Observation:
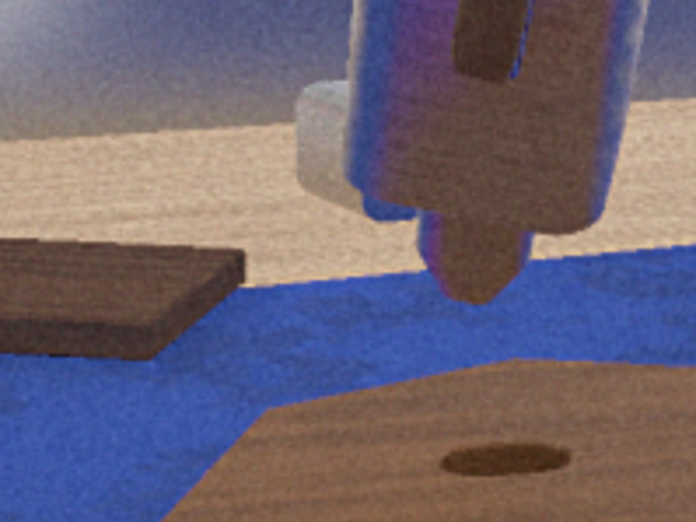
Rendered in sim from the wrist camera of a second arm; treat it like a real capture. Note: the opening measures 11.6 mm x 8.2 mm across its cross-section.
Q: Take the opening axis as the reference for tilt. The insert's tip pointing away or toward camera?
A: away
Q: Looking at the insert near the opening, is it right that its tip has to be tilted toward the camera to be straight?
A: Yes
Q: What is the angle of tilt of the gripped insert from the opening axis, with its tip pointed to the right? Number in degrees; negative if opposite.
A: -6
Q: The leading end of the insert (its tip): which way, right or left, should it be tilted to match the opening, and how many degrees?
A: Right, 6°
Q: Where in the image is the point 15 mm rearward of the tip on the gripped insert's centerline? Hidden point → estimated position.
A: x=483, y=169
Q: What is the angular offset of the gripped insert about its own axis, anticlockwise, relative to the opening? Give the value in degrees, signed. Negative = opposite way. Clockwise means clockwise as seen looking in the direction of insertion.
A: -22
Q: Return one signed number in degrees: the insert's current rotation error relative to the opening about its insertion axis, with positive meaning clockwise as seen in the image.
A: 22
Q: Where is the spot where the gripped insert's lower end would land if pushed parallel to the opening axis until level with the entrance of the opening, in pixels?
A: x=467, y=383
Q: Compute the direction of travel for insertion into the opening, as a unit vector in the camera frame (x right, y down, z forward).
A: [-0.02, 0.98, 0.22]
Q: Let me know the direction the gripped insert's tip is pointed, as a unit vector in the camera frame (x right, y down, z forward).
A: [-0.17, 0.76, 0.63]
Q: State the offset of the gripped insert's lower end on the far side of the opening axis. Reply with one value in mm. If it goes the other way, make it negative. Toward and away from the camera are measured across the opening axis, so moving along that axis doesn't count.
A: 21.7
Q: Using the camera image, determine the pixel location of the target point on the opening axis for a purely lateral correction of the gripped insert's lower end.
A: x=505, y=353
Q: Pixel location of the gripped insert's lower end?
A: x=467, y=288
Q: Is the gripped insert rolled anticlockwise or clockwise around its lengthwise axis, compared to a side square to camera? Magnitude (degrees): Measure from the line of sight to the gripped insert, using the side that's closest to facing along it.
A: 7 degrees clockwise
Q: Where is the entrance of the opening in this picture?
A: x=504, y=458
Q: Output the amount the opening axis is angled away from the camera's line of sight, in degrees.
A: 70
